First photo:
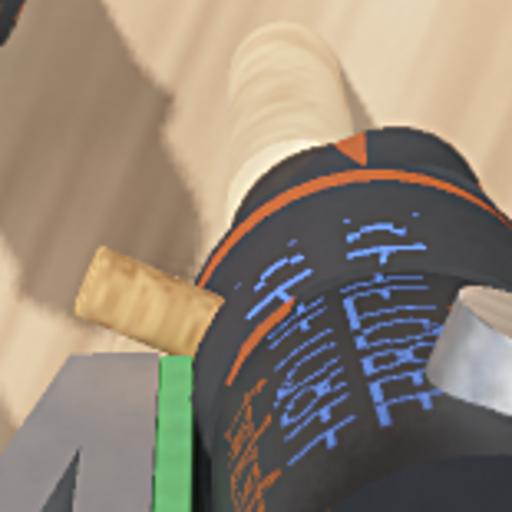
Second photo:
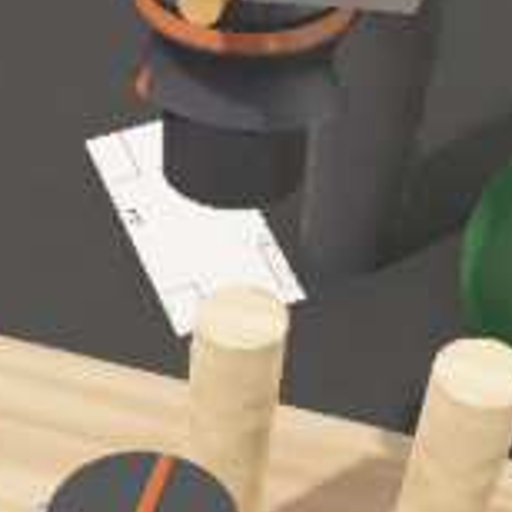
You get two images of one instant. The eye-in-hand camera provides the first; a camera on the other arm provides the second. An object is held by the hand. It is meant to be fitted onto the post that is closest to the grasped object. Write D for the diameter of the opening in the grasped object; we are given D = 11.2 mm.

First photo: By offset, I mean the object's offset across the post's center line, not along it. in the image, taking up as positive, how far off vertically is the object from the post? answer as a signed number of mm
+2.2 mm
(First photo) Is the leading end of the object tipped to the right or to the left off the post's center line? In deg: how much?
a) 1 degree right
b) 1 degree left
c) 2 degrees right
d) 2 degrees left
d
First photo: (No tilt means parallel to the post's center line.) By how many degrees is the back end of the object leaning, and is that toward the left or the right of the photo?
2°, toward the right.
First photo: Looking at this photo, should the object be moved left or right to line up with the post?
It should be moved left.
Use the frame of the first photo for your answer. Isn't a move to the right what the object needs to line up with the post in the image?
No
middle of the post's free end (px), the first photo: (299, 215)
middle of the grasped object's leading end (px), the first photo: (340, 256)
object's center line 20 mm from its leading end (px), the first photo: (374, 360)
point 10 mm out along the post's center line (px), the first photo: (303, 254)
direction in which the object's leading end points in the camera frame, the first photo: [-0.03, -0.07, 1.00]
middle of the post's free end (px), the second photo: (241, 310)
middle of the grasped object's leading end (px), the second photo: (231, 169)
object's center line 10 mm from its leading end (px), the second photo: (238, 84)
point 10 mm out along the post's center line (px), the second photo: (249, 241)
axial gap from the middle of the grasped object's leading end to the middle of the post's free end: 18.0 mm
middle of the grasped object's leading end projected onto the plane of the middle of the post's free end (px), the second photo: (219, 298)
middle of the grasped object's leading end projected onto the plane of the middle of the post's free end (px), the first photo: (328, 185)
